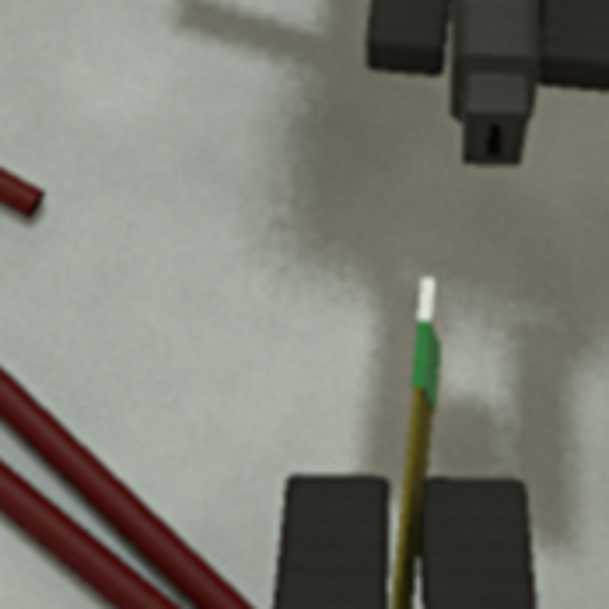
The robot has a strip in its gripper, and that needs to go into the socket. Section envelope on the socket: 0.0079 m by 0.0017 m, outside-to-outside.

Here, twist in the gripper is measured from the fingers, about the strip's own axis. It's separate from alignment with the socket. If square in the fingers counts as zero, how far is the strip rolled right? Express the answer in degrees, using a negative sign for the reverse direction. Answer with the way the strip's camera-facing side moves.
-10
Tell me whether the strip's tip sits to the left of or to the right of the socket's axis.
Left
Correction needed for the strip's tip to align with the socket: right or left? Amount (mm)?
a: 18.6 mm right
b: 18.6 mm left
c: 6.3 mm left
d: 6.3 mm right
d
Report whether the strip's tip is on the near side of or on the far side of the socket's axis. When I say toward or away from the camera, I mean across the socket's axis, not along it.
Near side
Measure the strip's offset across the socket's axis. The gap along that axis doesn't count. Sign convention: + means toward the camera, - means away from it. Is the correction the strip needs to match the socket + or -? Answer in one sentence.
The correction is -.
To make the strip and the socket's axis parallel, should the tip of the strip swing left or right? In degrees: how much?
5° left
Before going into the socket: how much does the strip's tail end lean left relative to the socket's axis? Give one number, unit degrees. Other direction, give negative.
5
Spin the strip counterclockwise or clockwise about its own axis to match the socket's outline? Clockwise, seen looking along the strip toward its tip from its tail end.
Clockwise
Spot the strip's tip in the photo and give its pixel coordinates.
[434, 293]
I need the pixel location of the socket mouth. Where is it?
[494, 142]
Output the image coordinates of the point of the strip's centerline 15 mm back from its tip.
[417, 457]
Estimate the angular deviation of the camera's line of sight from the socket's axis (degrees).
64
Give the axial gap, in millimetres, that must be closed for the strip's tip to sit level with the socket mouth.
20.1 mm
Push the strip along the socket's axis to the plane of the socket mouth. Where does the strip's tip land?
[437, 106]
